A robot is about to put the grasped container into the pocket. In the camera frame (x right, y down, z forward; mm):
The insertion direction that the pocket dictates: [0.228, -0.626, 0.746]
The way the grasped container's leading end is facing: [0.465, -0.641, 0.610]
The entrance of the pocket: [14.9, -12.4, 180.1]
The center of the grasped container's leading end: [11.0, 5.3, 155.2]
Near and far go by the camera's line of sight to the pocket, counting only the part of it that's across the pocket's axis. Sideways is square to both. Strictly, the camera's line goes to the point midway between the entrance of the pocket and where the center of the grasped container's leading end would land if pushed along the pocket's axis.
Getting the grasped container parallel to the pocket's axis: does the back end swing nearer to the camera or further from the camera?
Nearer

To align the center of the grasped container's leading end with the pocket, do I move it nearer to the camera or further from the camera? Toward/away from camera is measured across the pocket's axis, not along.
Further

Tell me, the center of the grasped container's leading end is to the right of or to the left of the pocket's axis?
Right

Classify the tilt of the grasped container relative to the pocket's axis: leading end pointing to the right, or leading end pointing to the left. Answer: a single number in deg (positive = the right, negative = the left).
13.5
